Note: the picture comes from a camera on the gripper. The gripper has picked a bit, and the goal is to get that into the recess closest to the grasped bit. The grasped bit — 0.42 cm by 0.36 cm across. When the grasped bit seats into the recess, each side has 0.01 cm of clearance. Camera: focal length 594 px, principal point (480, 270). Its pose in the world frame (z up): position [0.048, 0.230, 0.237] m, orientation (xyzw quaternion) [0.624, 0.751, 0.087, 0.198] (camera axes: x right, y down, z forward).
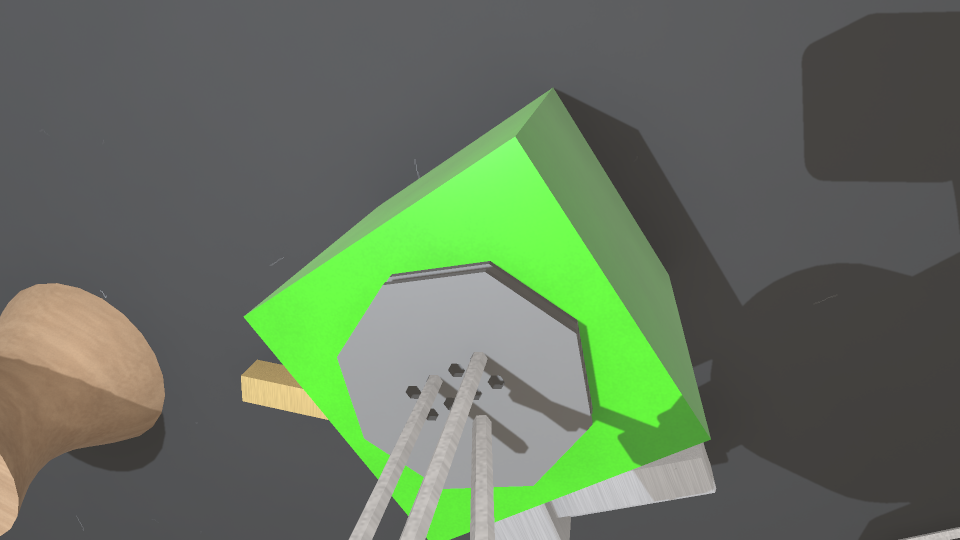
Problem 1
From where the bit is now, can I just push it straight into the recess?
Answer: No. Swing the bit's tail end 9.8° to the left and 5.9° further from the camera, pivoting on its tip. Shift the bit 1 mm to the right and 1 mm further from the camera. Then slide it straight in.

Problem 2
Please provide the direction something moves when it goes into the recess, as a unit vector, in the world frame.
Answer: [0.00, 0.00, -1.00]

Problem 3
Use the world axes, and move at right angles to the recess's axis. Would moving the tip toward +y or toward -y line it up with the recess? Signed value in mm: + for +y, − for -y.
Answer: 1

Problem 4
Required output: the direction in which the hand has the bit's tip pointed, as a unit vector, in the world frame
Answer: [0.08, -0.18, -0.98]

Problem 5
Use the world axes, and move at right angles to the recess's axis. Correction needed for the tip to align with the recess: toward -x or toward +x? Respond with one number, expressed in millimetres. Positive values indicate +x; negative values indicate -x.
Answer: 1
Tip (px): (481, 421)
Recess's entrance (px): (496, 382)
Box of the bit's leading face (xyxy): [472, 414, 490, 428]
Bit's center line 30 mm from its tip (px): (482, 520)
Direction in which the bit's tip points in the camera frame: [0.00, -0.33, 0.94]
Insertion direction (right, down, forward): [0.19, -0.38, 0.91]
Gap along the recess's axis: 17 mm
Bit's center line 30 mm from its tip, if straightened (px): (449, 526)
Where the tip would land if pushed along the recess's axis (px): (494, 379)
